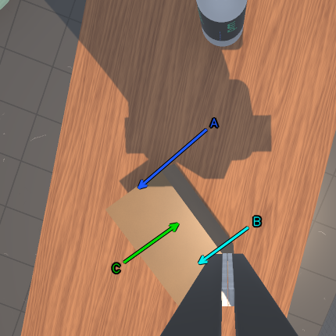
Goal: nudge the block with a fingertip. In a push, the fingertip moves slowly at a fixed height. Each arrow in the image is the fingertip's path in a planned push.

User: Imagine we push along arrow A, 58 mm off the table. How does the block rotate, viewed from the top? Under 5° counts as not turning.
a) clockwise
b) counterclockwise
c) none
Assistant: b
